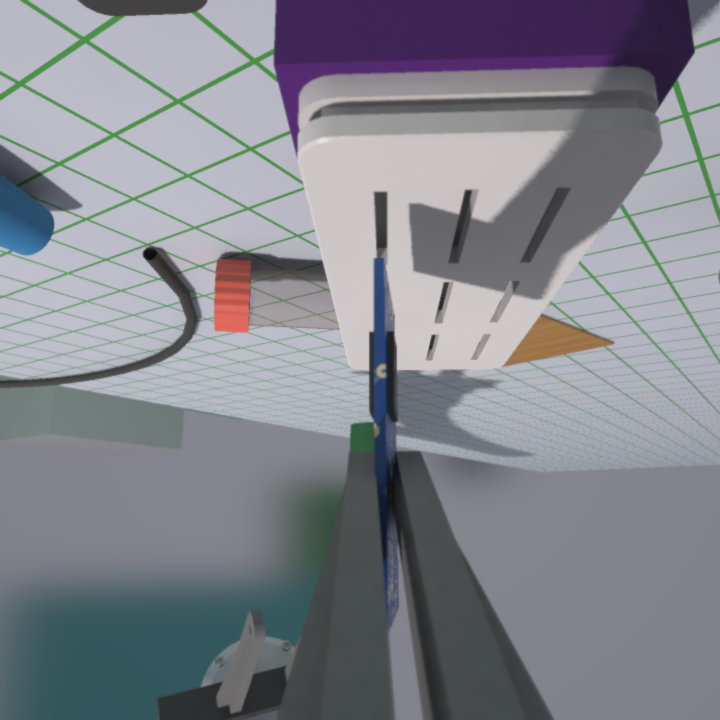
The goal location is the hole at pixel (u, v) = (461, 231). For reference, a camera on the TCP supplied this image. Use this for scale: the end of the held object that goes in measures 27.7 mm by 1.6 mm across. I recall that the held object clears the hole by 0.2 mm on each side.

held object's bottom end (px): (385,290)
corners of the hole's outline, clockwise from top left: (464,189), (479,189), (458,263), (447,263)
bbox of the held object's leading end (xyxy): [373, 257, 394, 316]
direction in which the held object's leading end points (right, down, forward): [0.00, -0.97, 0.24]
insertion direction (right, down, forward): [0.00, -0.97, 0.24]
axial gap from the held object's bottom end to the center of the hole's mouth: 10.1 mm
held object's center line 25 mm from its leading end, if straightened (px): (387,443)
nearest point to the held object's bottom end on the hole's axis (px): (463,288)
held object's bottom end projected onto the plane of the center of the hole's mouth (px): (384,233)

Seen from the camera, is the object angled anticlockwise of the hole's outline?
Yes

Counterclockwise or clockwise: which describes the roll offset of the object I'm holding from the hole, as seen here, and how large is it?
Counterclockwise, 4°.

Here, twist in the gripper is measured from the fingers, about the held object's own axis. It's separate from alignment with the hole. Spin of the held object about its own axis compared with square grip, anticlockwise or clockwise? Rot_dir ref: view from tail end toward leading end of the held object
anticlockwise
